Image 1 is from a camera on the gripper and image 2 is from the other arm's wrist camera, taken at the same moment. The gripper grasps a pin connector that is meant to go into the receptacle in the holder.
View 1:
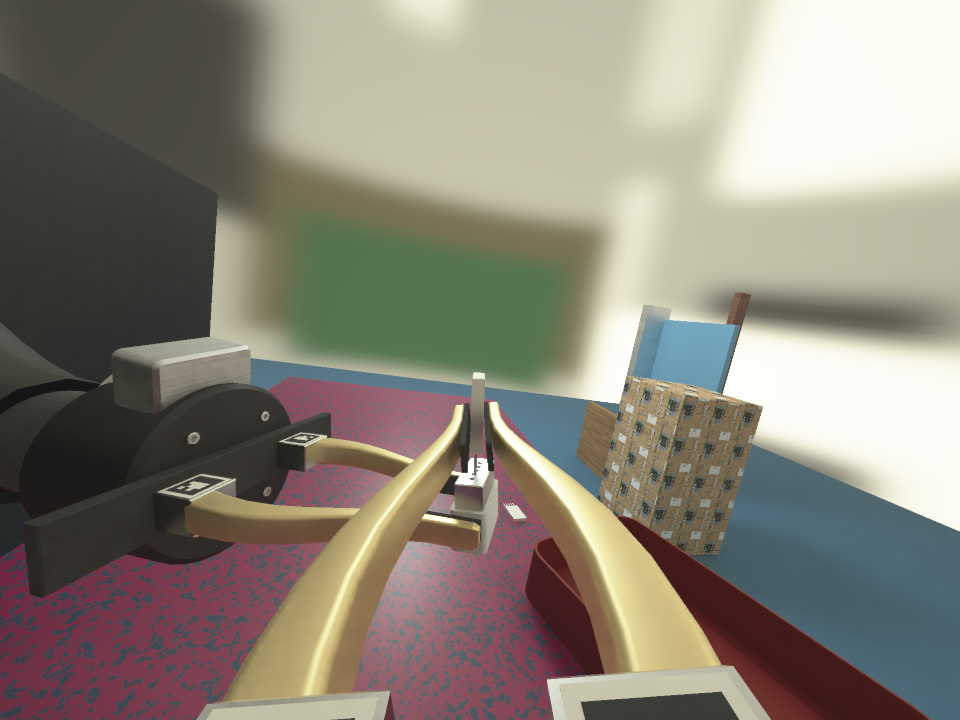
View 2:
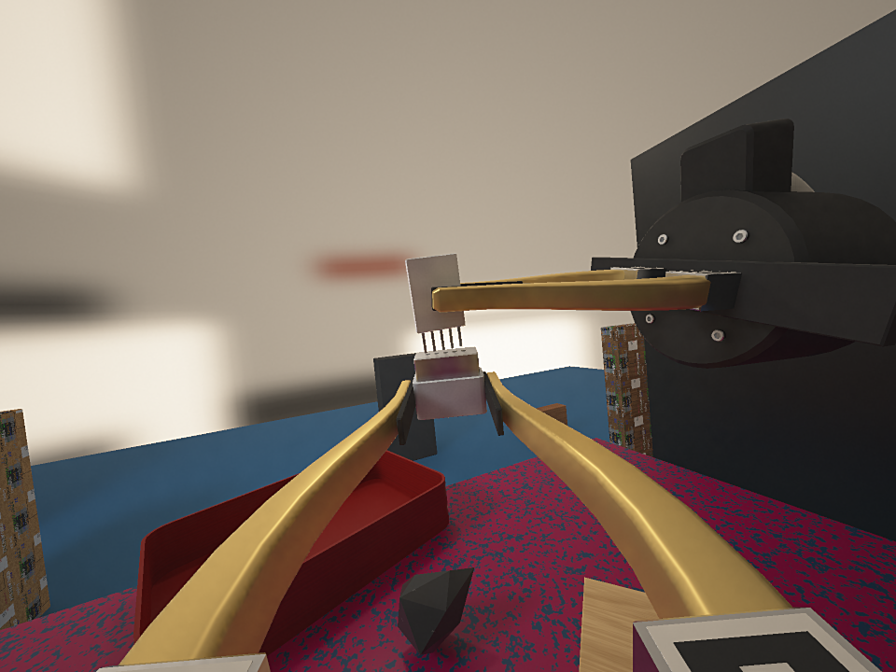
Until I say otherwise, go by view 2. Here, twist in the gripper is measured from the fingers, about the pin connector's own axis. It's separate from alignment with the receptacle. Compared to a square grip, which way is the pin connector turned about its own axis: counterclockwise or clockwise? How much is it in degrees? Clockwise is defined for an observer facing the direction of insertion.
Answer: counterclockwise, 0.1°
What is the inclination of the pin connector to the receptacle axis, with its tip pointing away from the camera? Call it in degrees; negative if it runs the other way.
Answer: -1.8
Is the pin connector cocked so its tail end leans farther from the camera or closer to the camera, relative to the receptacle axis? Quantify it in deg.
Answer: farther, 1.8°
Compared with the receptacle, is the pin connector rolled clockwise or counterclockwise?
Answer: counterclockwise
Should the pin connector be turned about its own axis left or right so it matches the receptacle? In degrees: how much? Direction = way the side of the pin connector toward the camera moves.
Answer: left, 12.6°
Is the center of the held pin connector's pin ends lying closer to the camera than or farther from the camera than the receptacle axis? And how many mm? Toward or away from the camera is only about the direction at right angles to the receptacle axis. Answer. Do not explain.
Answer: closer, 0.5 mm
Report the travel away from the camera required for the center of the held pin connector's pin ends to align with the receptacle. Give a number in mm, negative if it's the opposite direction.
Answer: 0.5
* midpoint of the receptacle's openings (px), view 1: (476,470)
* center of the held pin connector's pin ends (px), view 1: (475,466)
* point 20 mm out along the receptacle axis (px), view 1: (476,419)
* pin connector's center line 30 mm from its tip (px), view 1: (478,388)
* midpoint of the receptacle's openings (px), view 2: (445,352)
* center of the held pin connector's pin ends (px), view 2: (443,349)
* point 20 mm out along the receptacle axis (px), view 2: (440,301)
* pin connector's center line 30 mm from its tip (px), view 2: (432,270)
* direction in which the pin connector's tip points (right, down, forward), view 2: [0.13, 0.98, 0.18]
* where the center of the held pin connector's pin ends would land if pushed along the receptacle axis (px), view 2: (444,352)
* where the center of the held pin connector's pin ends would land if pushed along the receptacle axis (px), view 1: (475,469)
